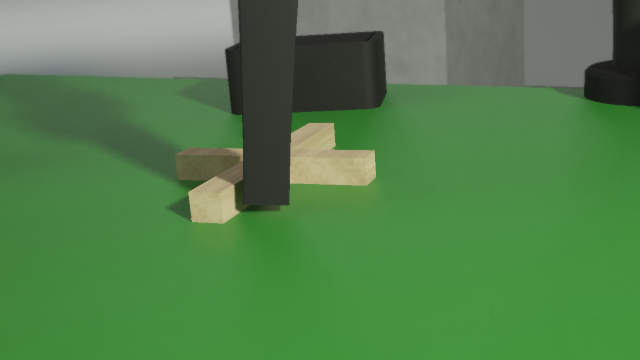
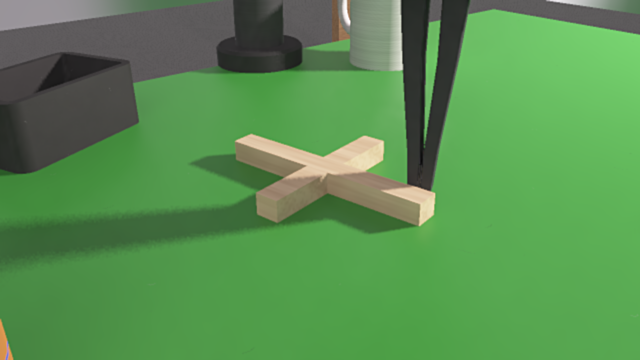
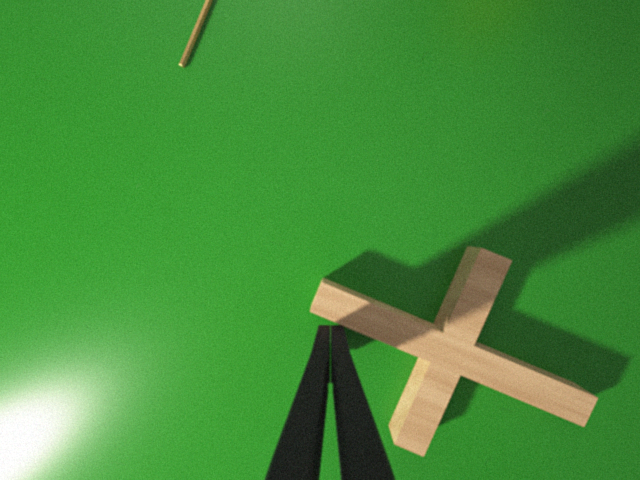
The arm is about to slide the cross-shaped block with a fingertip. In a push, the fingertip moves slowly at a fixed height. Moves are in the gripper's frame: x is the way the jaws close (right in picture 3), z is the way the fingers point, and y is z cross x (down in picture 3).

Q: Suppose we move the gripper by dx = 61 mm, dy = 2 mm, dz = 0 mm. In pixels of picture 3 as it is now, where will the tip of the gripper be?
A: (448, 348)

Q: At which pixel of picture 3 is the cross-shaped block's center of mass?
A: (446, 348)

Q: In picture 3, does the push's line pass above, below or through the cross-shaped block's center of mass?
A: Through it

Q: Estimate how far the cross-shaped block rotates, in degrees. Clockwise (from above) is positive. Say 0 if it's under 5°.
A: 0

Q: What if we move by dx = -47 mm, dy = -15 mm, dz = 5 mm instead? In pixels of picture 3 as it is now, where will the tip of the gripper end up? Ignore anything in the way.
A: (244, 310)

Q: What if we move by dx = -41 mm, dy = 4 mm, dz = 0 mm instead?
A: (254, 349)

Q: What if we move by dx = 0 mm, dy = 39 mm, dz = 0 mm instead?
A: (330, 410)

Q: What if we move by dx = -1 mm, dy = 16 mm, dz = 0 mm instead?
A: (328, 371)

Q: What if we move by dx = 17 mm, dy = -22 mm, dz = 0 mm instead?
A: (364, 303)
